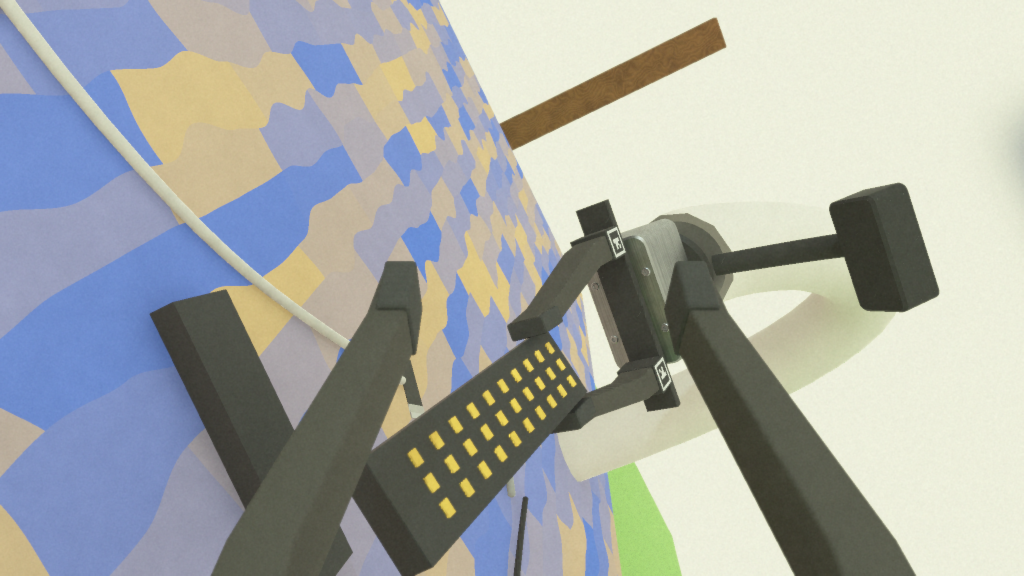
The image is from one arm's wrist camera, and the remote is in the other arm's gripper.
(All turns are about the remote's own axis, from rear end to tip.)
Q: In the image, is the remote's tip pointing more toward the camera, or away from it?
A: toward

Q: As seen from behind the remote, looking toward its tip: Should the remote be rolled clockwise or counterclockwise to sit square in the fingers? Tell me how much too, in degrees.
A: 15 degrees counterclockwise

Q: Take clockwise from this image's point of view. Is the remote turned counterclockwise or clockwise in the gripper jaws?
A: counterclockwise

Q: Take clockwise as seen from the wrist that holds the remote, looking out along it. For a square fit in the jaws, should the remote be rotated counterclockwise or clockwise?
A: counterclockwise

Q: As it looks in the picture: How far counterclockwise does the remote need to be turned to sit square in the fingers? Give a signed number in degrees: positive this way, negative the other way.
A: -15
